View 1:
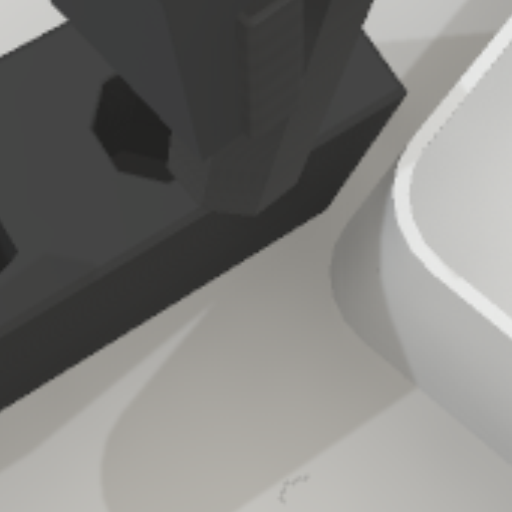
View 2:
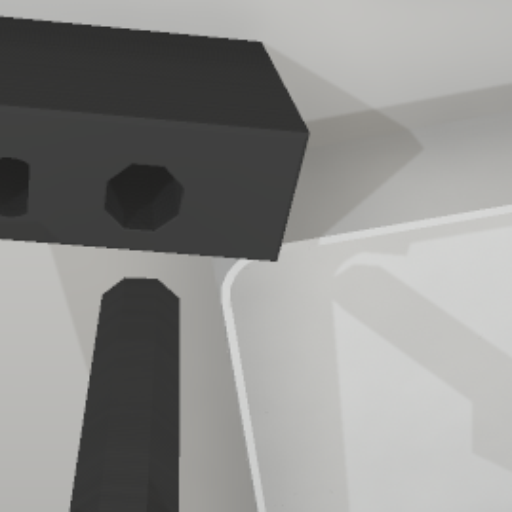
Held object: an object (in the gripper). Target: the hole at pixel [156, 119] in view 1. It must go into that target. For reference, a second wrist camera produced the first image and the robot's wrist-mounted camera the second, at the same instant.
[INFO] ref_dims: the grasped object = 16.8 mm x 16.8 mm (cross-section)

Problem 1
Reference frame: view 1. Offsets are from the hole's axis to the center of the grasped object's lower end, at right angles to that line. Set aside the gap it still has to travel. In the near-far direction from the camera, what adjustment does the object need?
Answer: Move it farther from the camera.

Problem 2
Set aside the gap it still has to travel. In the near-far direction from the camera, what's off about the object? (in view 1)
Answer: It's too near the camera.

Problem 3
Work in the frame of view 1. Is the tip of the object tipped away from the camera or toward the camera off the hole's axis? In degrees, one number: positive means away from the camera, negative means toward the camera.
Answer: +3.6

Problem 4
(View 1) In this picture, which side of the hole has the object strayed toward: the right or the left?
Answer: It has strayed toward the right.
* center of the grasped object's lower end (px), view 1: x=234, y=150
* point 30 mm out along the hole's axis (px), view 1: x=179, y=41
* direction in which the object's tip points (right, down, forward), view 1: [-0.05, 0.38, 0.92]
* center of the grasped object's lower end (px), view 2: x=140, y=308
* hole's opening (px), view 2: x=143, y=199
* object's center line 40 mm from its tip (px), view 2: x=129, y=451
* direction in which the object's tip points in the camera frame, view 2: [0.08, -0.49, 0.87]
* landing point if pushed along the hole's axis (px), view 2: x=137, y=249
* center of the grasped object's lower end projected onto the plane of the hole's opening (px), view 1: x=211, y=200
